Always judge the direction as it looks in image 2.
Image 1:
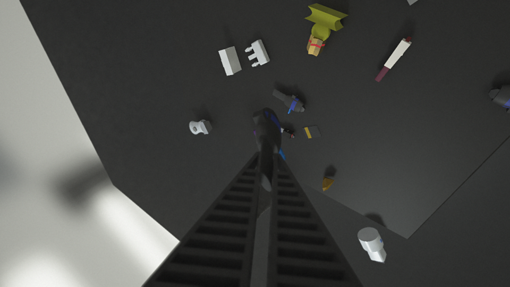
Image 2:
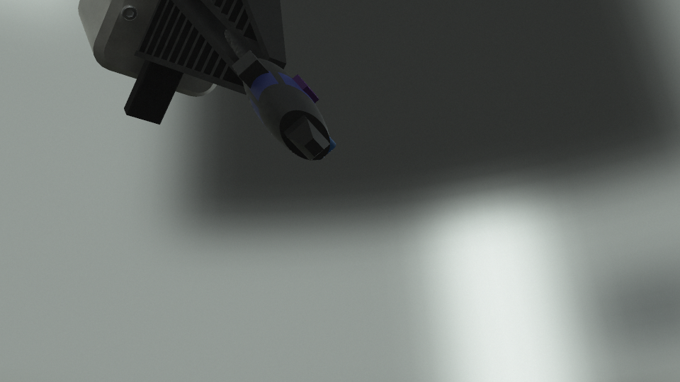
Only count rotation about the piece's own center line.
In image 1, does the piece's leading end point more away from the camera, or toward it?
away
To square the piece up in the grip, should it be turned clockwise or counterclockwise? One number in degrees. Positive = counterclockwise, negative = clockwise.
25
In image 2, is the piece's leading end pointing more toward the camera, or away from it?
toward
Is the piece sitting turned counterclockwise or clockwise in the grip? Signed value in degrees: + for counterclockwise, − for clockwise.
-25
